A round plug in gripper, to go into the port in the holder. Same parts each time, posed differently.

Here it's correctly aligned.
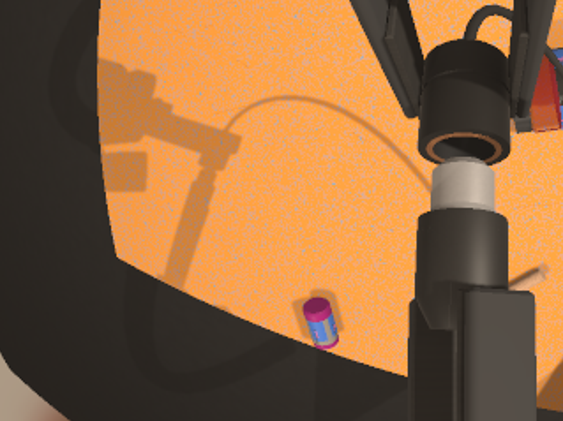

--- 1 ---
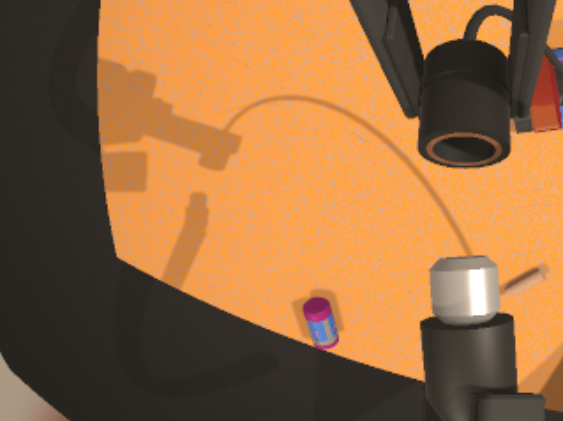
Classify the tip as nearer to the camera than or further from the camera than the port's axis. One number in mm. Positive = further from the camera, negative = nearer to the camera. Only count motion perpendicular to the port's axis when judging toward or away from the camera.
-2.3

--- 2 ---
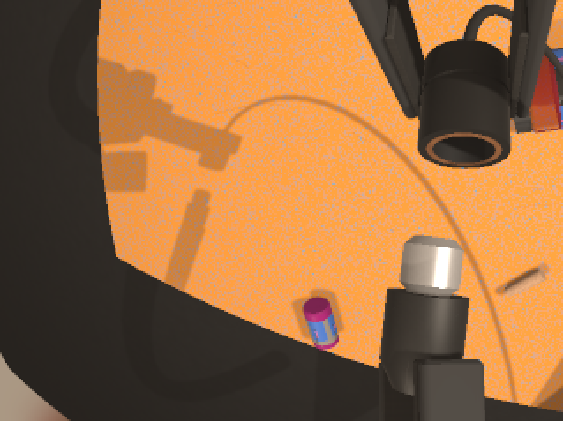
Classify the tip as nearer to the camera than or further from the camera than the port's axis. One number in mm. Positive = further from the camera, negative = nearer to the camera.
9.5

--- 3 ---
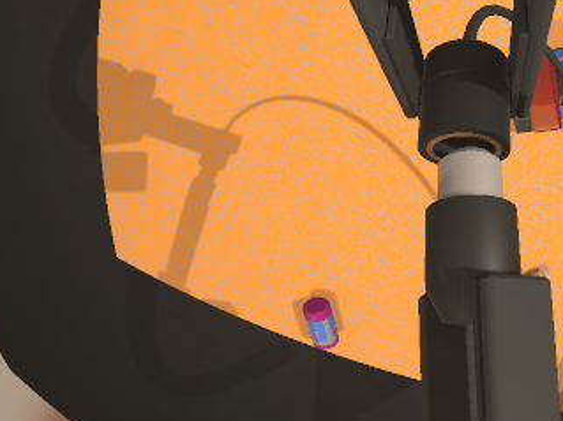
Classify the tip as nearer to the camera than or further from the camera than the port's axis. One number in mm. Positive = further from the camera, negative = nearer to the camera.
-1.3

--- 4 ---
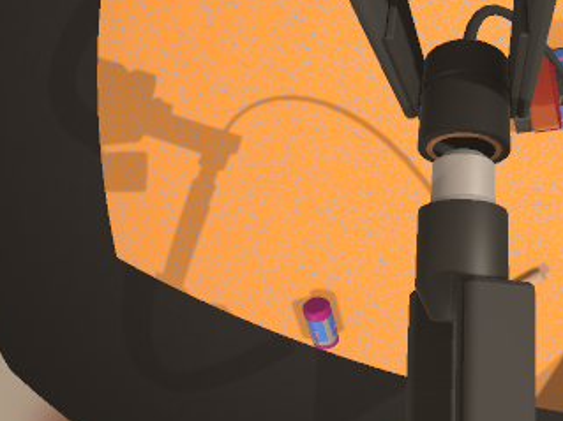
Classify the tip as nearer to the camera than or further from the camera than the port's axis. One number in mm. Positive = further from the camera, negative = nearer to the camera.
0.0

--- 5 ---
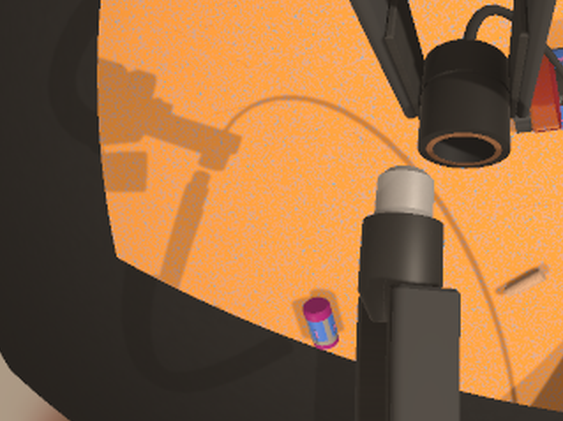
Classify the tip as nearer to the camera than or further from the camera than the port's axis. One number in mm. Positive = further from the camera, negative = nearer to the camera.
10.6

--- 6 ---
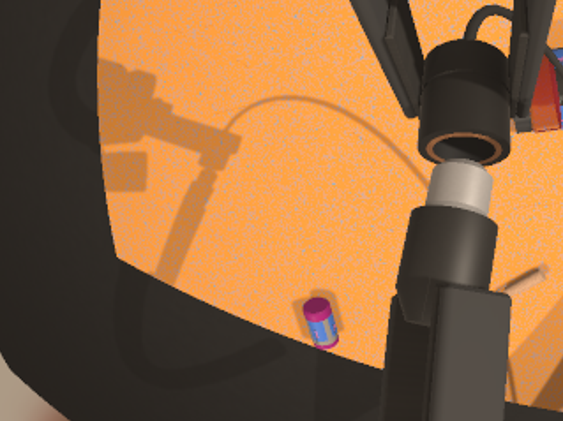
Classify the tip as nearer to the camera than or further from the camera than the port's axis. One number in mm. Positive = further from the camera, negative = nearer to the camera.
1.9

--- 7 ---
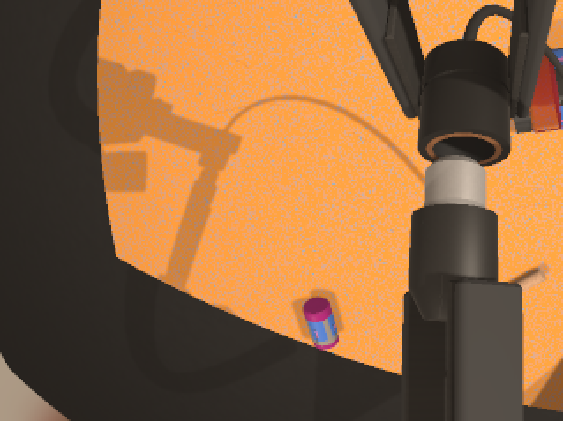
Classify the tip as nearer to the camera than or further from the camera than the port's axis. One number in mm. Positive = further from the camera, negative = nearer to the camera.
4.3
